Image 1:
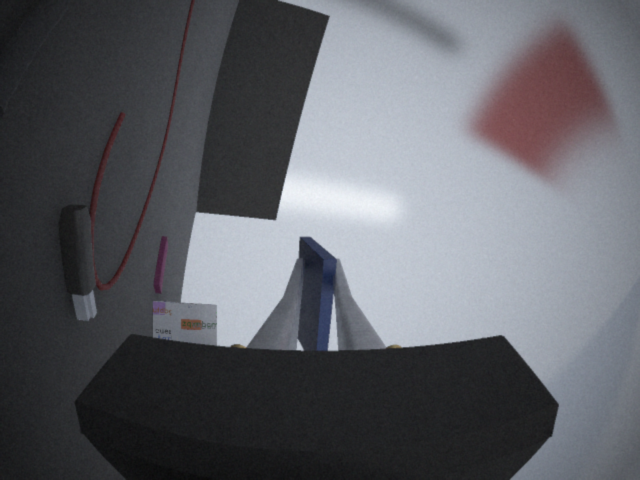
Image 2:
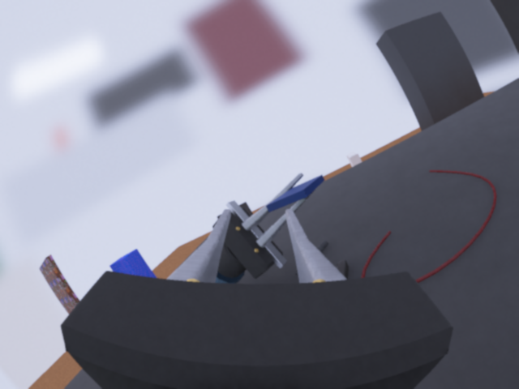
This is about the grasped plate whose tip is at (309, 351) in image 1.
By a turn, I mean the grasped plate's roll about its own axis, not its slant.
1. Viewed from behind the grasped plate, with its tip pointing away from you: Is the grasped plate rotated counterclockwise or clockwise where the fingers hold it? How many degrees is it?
21 degrees counterclockwise
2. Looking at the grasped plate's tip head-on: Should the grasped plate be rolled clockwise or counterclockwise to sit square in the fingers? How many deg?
21 degrees counterclockwise
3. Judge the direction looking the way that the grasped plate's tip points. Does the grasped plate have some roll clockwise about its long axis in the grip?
no
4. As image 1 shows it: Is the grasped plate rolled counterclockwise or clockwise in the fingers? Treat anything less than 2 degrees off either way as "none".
counterclockwise
